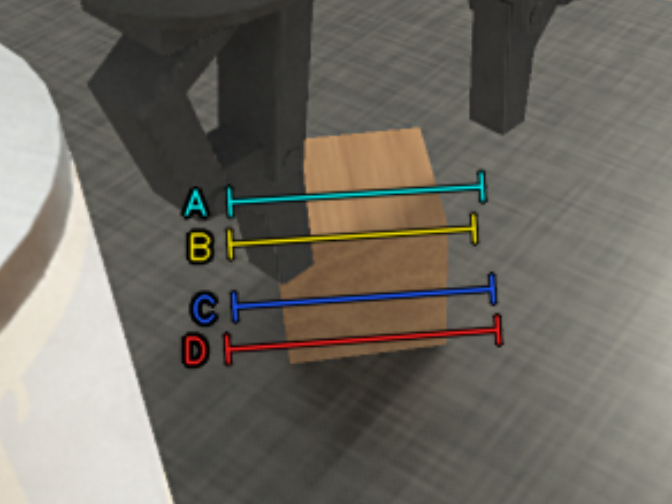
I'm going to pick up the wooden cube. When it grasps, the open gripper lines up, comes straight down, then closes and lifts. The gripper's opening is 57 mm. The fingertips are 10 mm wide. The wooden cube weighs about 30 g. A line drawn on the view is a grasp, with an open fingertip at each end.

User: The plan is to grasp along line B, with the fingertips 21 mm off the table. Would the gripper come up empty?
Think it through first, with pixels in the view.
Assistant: Open fingertips: [230, 244] and [474, 228]
Way in: clear.
The fingers overlap it by 16 mm from their tips.
Width at the pads: 37 mm
Once gripped, the pads press on it head-on.
Weight: about 30 g
Center of mass: [355, 244], 0 mm horizontally from the middle of where it's gripped
The pads can hold that.
Answer: No
